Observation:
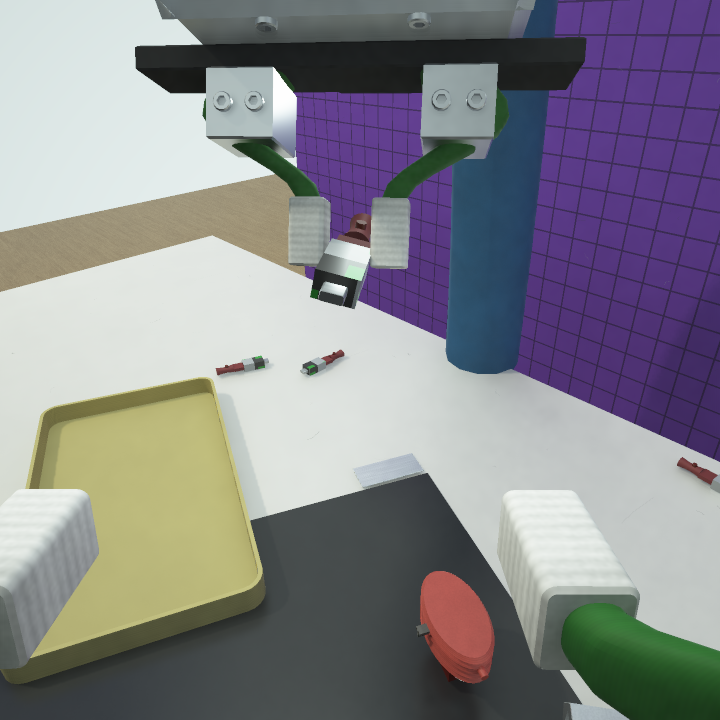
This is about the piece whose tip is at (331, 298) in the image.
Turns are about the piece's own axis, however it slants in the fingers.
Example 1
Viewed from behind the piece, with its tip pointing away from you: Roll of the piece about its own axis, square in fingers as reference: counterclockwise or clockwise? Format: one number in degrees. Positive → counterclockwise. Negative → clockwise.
14
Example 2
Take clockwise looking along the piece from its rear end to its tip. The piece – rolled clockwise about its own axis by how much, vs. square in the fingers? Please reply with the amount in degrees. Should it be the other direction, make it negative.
-14
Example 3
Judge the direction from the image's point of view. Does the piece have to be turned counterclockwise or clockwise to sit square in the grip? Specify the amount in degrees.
counterclockwise, 14°
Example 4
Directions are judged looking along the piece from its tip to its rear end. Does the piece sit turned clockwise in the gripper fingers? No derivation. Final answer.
yes
